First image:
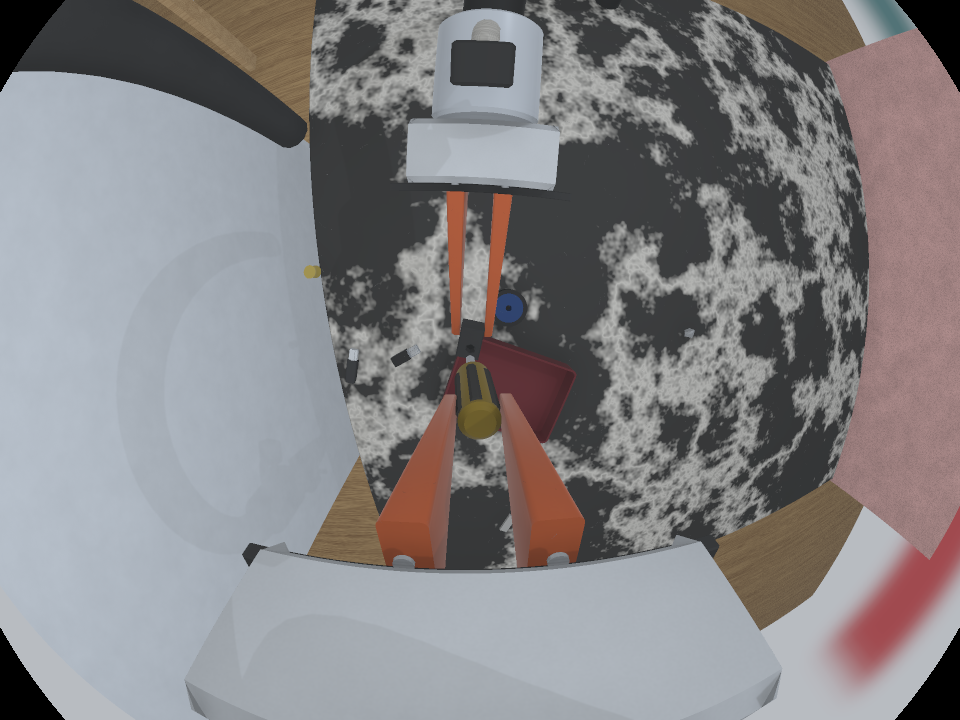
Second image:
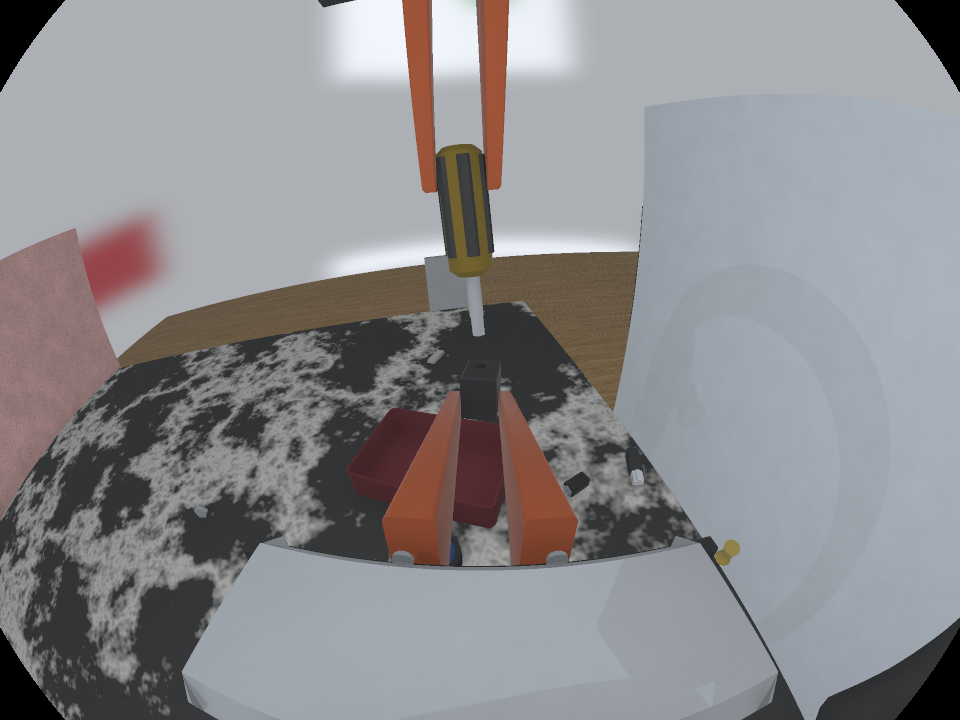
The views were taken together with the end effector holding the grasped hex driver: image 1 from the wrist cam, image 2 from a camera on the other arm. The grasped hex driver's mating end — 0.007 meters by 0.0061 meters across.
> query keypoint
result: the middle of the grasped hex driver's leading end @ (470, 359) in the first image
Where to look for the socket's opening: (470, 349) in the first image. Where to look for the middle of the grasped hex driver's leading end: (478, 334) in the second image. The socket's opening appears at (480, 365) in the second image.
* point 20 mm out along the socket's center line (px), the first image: (469, 359)
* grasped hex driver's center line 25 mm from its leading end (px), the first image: (471, 371)
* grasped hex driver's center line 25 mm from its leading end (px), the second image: (473, 287)
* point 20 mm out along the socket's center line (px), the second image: (479, 329)
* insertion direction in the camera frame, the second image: [0.01, 0.93, 0.38]
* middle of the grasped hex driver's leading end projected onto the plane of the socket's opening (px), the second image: (479, 364)
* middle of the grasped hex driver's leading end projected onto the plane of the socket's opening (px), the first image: (470, 350)
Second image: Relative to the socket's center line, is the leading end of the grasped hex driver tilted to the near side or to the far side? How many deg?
far side, 4°
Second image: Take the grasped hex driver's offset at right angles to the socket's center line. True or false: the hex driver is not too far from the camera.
False
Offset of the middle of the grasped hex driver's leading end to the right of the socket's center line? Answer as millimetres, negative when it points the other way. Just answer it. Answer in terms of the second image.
-0.5
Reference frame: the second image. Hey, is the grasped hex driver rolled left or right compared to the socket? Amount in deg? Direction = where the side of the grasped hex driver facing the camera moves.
Unclear from this view: somewhere between 6° left and 22° right. I'd look again from closer, or from another side.
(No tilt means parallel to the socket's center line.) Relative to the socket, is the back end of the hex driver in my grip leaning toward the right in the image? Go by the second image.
No
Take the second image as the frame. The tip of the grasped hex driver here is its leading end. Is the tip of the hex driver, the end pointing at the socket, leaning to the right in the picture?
Yes
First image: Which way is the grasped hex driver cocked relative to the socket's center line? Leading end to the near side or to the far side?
far side
